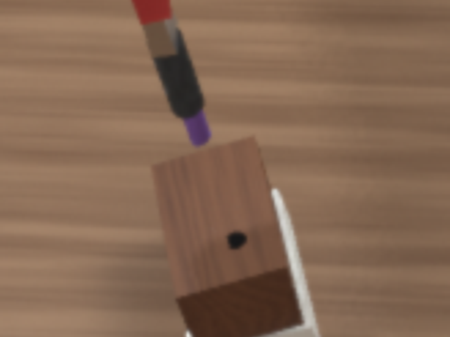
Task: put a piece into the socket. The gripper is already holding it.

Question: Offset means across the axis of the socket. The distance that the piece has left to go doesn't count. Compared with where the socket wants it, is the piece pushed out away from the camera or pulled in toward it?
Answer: Pushed out
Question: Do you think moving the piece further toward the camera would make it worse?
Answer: No
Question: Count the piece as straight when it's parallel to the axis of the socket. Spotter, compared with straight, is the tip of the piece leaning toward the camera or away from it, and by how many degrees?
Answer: Away from the camera, 8.8°
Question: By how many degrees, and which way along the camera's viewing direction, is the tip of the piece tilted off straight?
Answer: 8.8° away from the camera
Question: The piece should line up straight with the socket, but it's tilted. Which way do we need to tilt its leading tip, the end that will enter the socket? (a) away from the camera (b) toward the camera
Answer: b
